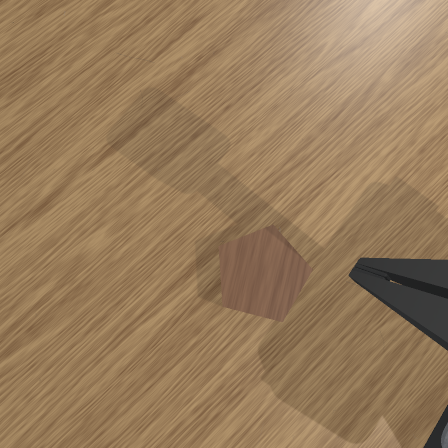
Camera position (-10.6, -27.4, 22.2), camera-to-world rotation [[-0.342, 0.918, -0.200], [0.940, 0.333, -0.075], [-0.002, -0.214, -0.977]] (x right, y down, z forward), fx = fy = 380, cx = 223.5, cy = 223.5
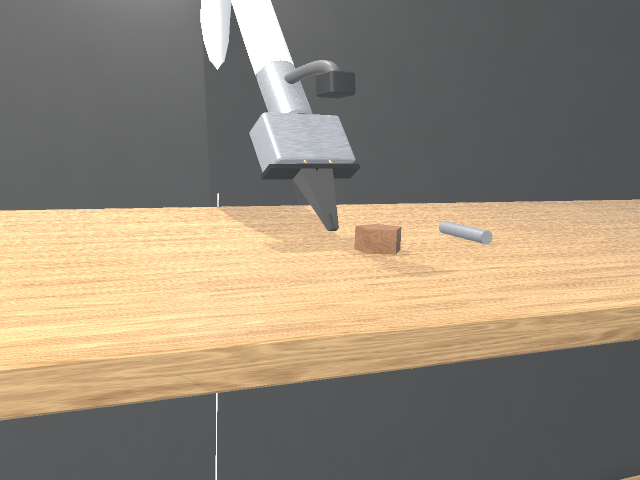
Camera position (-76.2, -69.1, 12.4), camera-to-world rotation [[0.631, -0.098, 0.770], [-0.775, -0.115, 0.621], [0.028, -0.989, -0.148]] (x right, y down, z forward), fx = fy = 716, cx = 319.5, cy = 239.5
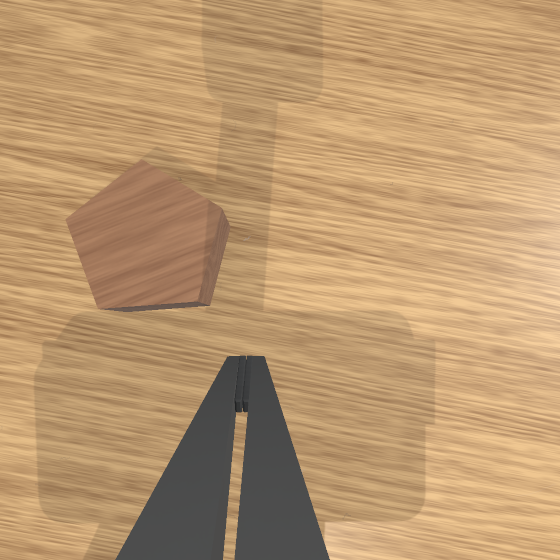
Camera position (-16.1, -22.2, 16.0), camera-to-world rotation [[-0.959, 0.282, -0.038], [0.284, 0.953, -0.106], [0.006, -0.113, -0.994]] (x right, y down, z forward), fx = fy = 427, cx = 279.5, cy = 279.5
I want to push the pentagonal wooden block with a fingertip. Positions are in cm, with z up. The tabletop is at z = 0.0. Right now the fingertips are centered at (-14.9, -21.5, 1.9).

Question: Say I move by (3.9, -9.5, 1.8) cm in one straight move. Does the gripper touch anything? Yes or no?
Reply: Yes

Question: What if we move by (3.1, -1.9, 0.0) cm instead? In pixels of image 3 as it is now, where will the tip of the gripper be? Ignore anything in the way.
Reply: (140, 330)
